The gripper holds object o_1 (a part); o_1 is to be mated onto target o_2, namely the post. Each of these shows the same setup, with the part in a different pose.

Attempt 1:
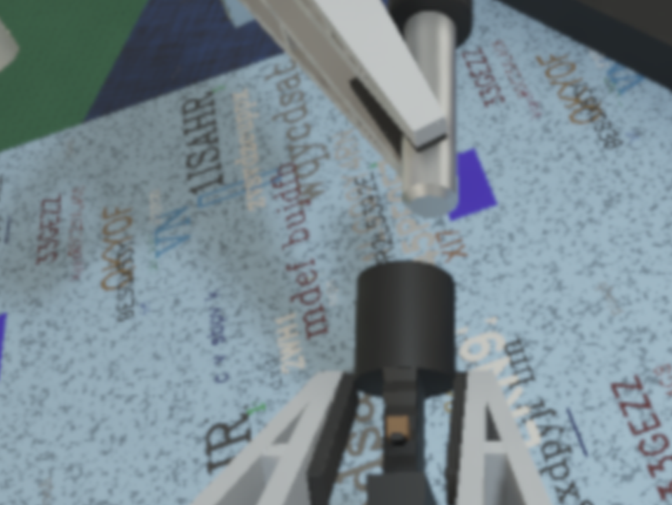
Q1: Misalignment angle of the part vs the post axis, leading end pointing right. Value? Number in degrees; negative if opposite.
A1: -1
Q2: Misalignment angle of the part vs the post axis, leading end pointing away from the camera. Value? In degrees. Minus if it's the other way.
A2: -4
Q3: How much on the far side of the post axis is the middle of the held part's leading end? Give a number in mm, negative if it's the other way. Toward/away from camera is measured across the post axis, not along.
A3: 0
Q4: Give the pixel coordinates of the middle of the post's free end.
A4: (429, 207)
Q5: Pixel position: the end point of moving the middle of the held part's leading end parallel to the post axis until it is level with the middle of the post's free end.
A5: (407, 205)

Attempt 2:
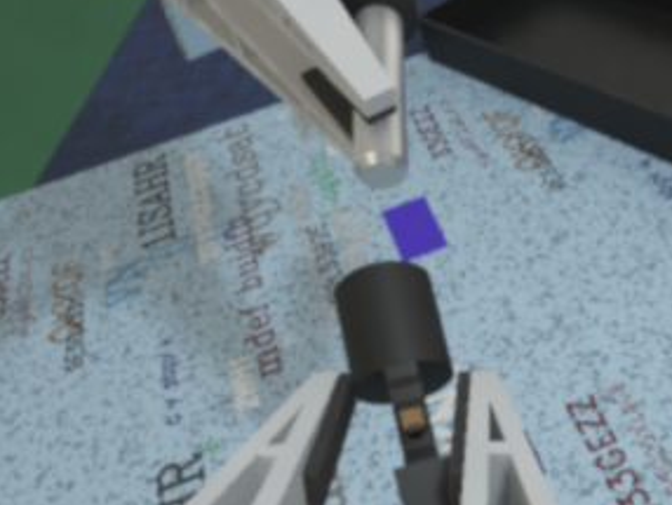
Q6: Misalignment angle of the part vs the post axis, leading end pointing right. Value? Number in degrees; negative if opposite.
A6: -10
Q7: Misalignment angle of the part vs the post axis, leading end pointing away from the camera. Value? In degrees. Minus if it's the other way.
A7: -5
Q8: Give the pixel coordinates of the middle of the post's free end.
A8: (381, 176)
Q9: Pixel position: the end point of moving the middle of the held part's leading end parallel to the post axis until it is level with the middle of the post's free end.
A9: (380, 176)

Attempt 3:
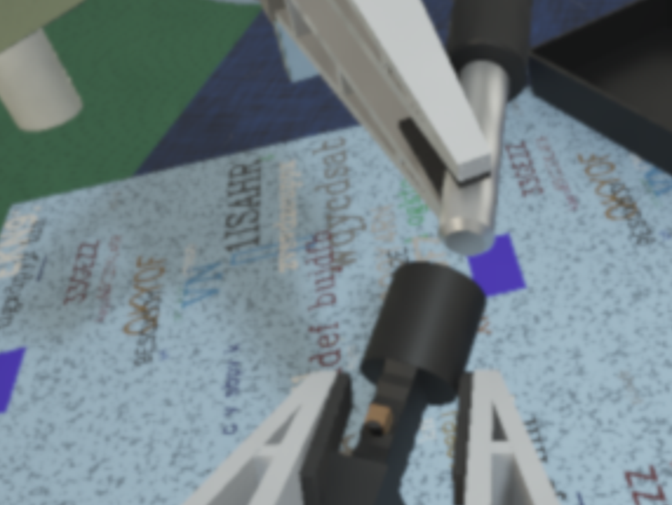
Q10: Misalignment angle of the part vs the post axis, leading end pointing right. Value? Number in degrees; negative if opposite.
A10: +10
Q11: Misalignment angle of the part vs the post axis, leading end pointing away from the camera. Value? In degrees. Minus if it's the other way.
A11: -8
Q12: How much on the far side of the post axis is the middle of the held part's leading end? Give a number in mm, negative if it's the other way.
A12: +2
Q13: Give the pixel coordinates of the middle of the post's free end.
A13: (465, 243)
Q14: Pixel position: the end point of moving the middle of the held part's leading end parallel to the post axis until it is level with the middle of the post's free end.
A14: (446, 248)

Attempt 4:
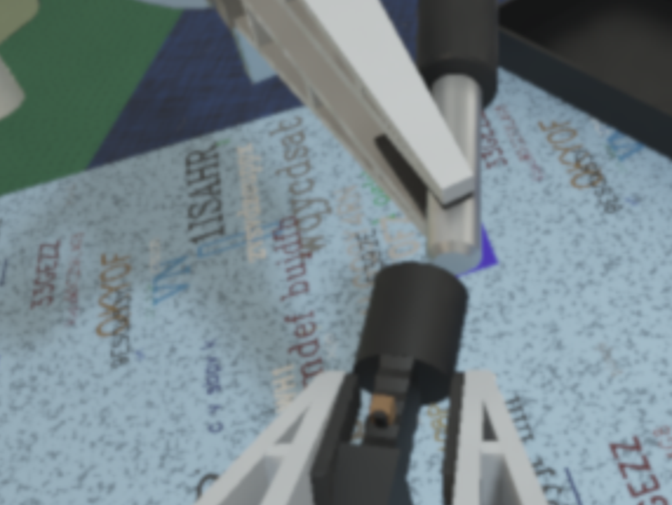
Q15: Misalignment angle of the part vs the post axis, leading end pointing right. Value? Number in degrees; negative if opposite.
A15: +8
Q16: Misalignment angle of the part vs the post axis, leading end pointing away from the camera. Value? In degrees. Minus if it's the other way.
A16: +2
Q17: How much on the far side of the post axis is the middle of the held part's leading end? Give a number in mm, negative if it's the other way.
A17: -1
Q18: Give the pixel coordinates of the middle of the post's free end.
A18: (453, 263)
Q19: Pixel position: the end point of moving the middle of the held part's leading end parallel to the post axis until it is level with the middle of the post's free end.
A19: (423, 258)

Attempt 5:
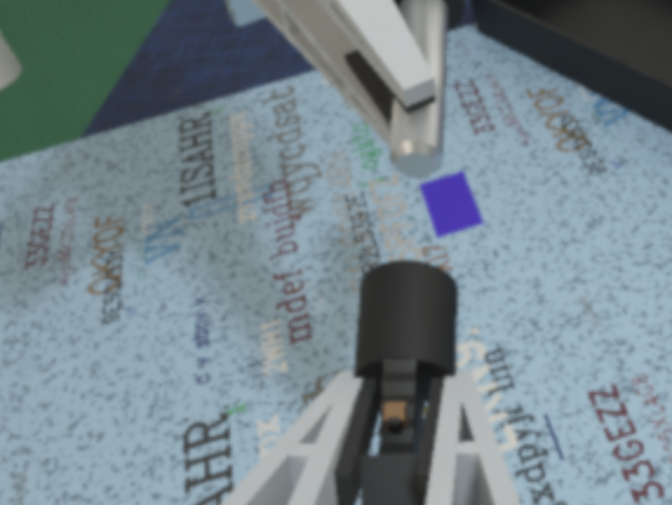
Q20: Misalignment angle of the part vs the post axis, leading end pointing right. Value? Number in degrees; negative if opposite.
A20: 0
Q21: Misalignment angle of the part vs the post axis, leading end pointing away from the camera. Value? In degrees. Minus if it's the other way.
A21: 0
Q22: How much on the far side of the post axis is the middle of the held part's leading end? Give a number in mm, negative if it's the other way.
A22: 0
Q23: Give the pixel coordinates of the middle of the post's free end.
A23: (416, 165)
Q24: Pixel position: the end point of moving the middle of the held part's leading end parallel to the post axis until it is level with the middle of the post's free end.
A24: (415, 166)
